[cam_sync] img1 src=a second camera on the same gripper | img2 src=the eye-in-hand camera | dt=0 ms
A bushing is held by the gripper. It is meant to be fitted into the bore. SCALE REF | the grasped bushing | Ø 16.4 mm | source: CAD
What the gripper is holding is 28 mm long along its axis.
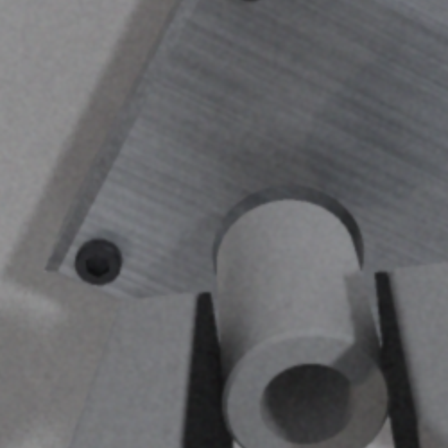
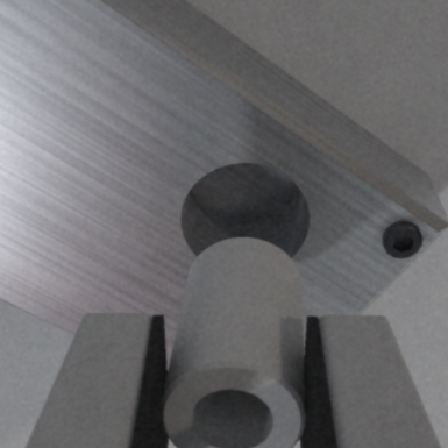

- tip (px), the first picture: [286, 262]
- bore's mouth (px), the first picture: [288, 254]
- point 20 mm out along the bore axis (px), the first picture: [291, 336]
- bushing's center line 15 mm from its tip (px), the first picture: [297, 332]
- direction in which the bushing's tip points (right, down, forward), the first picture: [-0.10, -0.37, 0.92]
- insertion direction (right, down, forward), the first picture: [-0.04, -0.33, 0.94]
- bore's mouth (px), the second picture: [245, 222]
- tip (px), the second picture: [244, 287]
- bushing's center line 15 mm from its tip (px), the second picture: [238, 351]
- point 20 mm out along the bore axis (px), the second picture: [246, 300]
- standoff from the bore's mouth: 10.9 mm
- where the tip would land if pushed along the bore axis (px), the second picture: [244, 247]
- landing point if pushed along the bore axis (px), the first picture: [285, 223]

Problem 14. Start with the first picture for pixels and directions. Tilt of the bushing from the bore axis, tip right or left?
left

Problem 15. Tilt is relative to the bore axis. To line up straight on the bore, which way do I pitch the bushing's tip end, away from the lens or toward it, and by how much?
Away from the lens, 2°

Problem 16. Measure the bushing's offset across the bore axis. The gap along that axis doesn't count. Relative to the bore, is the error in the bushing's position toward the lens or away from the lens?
Toward the lens

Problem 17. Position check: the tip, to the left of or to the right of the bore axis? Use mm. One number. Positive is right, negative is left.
-0.3
